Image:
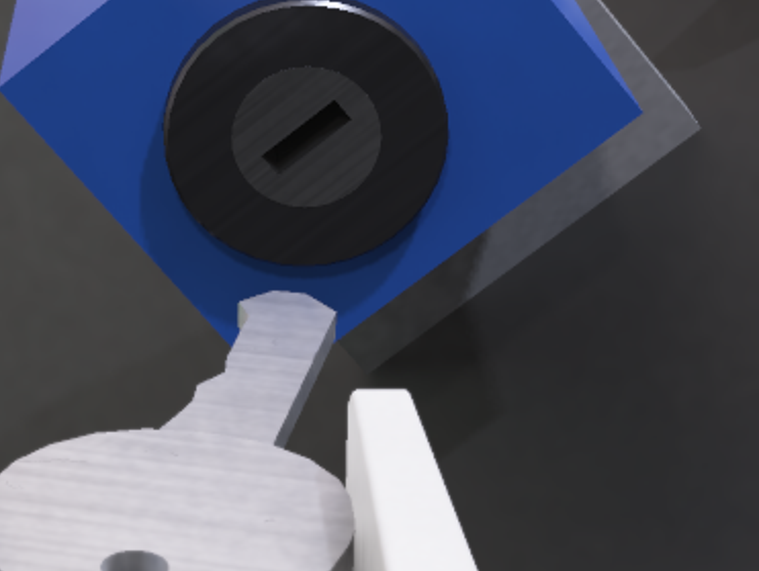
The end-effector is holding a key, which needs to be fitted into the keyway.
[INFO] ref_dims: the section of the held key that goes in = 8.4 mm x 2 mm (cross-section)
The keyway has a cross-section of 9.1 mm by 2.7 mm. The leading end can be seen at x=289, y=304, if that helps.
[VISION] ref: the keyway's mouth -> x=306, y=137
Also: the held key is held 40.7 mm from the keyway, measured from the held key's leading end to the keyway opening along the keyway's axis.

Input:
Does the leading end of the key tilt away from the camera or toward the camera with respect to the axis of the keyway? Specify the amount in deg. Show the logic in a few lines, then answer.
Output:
Leading end at x=289, y=304
30 mm back along its center line: x=198, y=473
If it were straight, that would be at x=315, y=506
The difference has a component of 41.4 px toward the camera
At about 13.76 px/mm, that's 41.4 / 13.76 = 3.0 mm
Its tail end leans asin(3.0 / 30) = 6° that way, so its leading end points away from the camera
Answer: away, 6°

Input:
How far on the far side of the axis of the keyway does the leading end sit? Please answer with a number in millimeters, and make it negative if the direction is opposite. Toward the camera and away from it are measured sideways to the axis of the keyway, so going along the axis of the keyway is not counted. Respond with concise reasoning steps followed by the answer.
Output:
Leading end at x=289, y=304, keyway at x=306, y=137
Gap along the axis ≈ 40.7 mm
Pushed straight in, it lands at x=265, y=119
Its miss has a component of 23.6 px toward the camera
Scale that way ≈ 9.73 px/mm
Offset = 23.6 / 9.73 = 2.4 mm
Answer: -2.4

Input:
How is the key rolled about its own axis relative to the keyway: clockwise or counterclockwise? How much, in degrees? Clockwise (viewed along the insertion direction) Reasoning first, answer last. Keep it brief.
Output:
Across its leading end, its midline runs from x=273, y=302 to x=305, y=306
Matched to the keyway, that would run from x=277, y=312 to x=301, y=296
So it's rolled about 40° clockwise
Answer: clockwise, 40°

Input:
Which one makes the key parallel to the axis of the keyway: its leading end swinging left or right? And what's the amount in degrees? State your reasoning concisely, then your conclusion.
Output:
Leading end at x=289, y=304
30 mm back along its center line: x=198, y=473
If it were straight, that would be at x=315, y=506
The difference has a component of 110.8 px left
At about 15.43 px/mm, that's 110.8 / 15.43 = 7.2 mm
Its tail end leans asin(7.2 / 30) = 14° that way, so its leading end points right
Answer: left, 14°

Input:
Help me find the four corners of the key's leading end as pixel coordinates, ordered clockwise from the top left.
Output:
x=273, y=290, x=305, y=293, x=305, y=318, x=273, y=315

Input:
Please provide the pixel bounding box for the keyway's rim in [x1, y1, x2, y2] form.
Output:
[261, 99, 351, 175]

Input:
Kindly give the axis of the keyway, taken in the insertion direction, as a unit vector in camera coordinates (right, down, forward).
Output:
[0.00, -0.28, 0.96]
